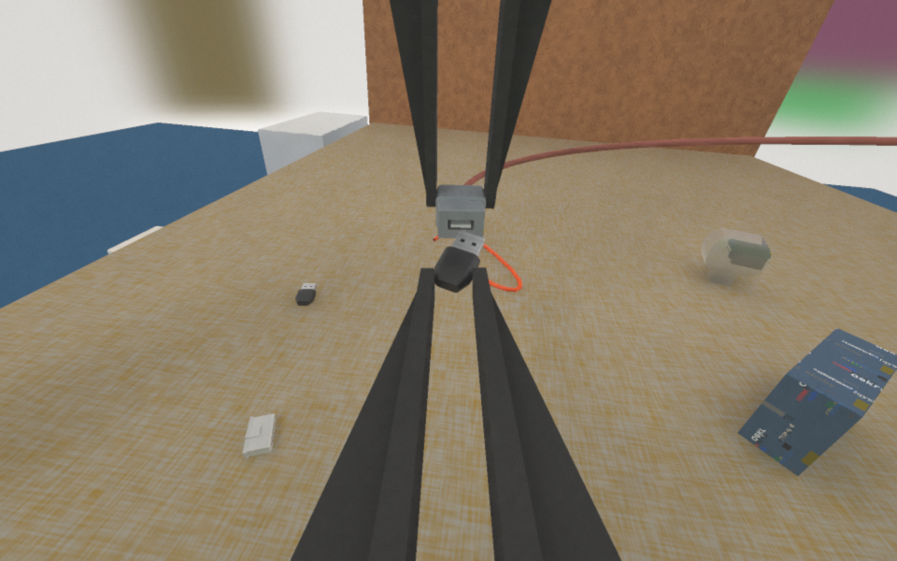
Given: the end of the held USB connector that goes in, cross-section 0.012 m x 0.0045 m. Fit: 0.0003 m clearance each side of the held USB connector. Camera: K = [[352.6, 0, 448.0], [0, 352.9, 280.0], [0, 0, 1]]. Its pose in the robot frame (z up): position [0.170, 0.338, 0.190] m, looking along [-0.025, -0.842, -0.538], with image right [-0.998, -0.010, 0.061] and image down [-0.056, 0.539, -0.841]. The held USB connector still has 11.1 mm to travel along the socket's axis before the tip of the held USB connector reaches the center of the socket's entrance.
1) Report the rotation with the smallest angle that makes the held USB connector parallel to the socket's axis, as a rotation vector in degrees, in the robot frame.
[19, 0, 21]
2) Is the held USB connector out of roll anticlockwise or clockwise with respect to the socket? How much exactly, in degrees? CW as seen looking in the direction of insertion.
5° clockwise
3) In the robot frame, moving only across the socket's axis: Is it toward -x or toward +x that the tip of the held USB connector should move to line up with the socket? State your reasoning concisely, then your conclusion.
Move to the right ≈ -4.8 mm, along [-0.99, 0.00, 0.16]
Move away from the viewer ≈ -1.5 mm, along [-0.16, -0.01, -0.99]
x: -4.8 × -0.99 + -1.5 × -0.16 = 5.0 mm
Final answer: +x
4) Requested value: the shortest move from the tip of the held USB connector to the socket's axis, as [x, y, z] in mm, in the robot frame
[5.0, 0.0, 0.7]
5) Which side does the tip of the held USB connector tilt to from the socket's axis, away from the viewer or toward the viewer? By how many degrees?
16° toward
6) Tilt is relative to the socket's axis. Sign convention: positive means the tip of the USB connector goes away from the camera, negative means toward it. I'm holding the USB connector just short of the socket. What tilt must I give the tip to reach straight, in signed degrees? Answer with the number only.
16
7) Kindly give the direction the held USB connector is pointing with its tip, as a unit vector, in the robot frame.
[-0.35, -0.88, 0.33]
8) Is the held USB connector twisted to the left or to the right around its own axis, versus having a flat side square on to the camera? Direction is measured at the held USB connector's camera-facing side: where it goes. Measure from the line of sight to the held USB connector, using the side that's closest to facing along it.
Left
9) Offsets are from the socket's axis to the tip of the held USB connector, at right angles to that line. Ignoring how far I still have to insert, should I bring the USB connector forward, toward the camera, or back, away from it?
I should bring it forward.
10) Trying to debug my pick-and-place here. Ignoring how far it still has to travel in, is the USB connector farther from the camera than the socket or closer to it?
Farther
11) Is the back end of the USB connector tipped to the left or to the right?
left
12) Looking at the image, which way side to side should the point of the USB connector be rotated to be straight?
Left
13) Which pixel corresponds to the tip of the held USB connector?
(472, 237)
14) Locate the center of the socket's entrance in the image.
(460, 225)
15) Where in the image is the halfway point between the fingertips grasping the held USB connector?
(453, 277)
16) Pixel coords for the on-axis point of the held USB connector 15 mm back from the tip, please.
(460, 260)
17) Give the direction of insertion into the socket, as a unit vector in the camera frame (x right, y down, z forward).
[0.01, -0.55, 0.84]
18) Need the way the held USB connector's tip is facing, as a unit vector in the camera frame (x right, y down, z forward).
[0.38, -0.73, 0.57]
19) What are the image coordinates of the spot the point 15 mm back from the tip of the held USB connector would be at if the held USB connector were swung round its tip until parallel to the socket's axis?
(473, 253)
